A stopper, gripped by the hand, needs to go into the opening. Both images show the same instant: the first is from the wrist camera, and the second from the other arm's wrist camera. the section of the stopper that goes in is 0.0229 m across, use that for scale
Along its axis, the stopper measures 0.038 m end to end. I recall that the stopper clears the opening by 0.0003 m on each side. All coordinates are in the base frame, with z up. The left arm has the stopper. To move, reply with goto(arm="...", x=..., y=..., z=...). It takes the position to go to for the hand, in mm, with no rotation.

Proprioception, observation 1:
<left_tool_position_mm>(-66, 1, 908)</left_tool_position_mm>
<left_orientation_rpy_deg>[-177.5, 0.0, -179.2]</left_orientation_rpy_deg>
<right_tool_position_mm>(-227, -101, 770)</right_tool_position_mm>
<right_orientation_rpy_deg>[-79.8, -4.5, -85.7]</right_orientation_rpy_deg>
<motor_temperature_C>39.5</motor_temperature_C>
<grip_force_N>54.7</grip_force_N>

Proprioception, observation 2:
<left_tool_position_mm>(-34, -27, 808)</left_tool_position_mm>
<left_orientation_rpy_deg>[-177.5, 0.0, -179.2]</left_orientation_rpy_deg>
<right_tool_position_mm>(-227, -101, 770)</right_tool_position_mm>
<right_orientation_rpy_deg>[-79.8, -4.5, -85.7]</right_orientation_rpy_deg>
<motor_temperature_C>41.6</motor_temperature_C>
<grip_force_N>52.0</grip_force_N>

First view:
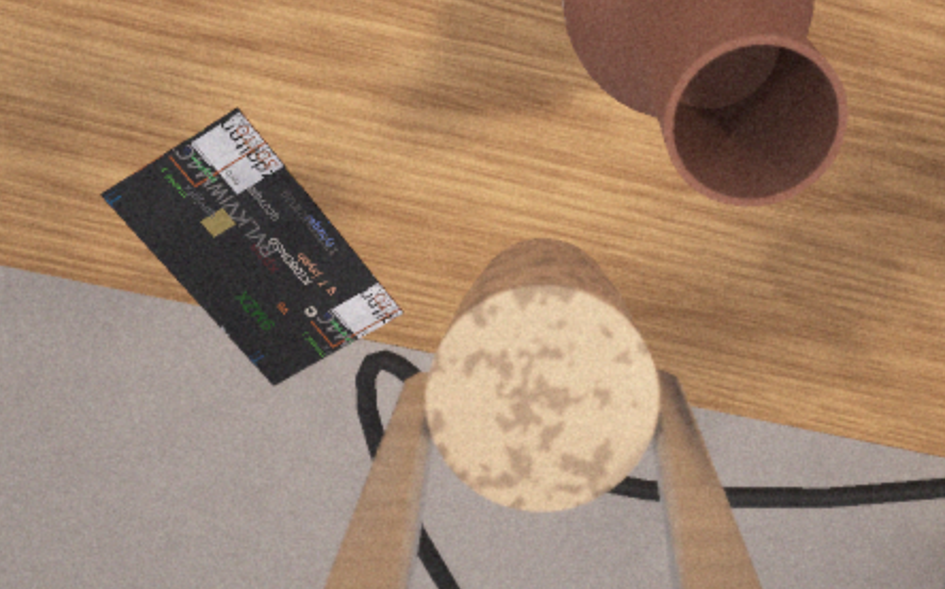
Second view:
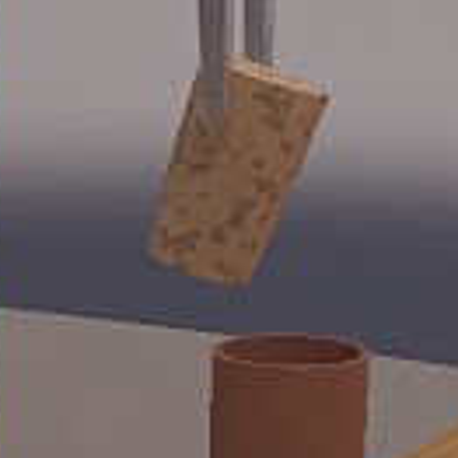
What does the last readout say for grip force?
52.0 N
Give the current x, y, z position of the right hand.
(-227, -101, 770)
